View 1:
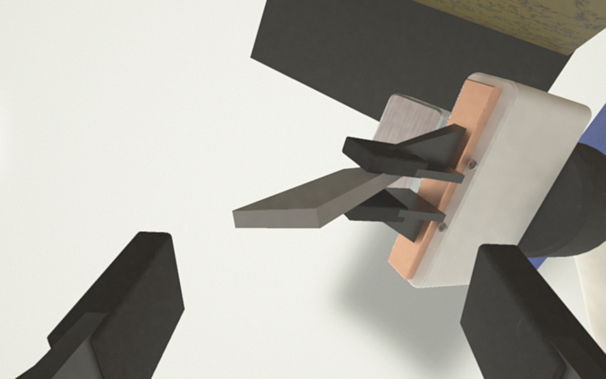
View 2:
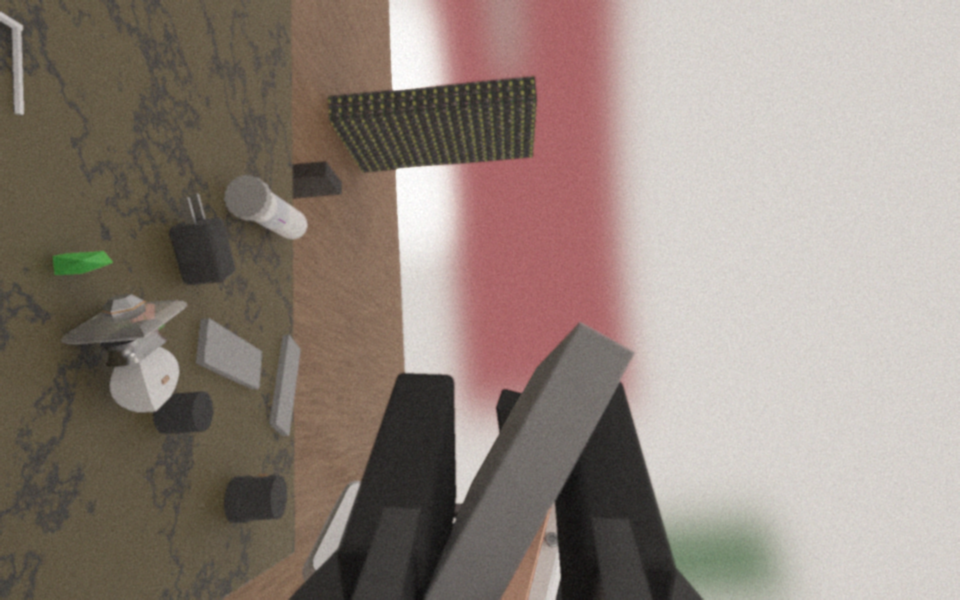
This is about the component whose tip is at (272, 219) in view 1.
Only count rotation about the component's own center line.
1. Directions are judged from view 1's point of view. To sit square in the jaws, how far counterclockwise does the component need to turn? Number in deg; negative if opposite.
-28
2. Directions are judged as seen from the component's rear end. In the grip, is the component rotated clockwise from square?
yes
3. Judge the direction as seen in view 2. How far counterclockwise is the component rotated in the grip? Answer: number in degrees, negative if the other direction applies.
-28
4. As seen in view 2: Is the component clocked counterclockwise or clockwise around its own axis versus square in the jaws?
clockwise
